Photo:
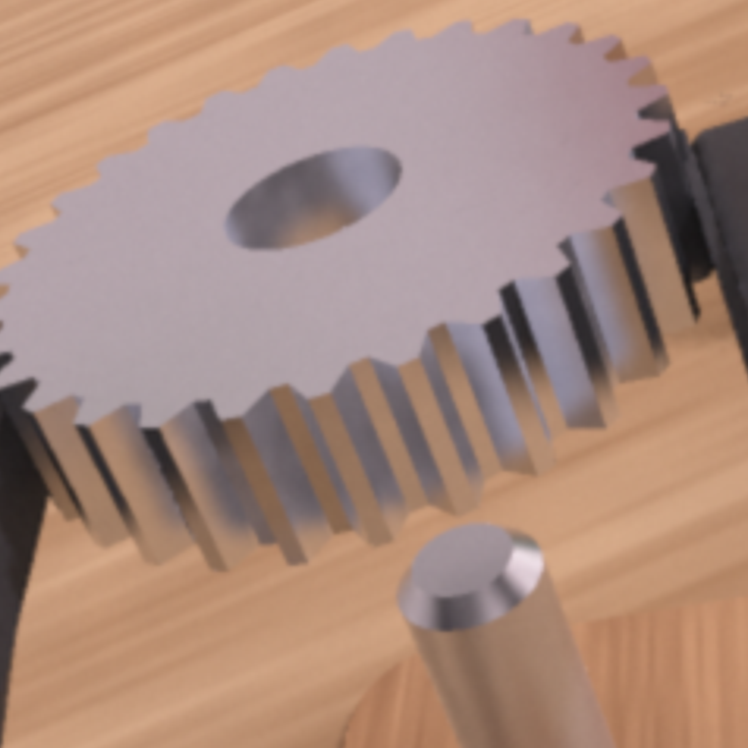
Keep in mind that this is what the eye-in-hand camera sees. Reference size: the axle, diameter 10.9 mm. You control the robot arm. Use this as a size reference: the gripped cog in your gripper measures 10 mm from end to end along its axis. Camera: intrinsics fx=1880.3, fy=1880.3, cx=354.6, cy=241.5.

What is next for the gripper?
It's lined up and straight, so push it straight on.

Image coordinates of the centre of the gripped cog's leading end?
x=366, y=329

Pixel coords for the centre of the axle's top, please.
x=462, y=559

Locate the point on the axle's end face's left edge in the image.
x=412, y=579

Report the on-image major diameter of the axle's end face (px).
107

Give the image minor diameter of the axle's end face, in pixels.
66

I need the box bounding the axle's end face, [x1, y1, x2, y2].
[411, 523, 513, 596]

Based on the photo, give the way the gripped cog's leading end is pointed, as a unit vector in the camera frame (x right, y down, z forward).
[0.33, 0.83, 0.46]

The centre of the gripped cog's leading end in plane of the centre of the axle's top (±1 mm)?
no

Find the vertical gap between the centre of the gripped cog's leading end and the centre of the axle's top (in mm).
20.4

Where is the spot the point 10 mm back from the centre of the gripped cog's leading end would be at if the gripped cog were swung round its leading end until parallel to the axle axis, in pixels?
x=314, y=202

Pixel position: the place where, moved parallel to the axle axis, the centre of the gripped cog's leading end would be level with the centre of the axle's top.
x=460, y=561
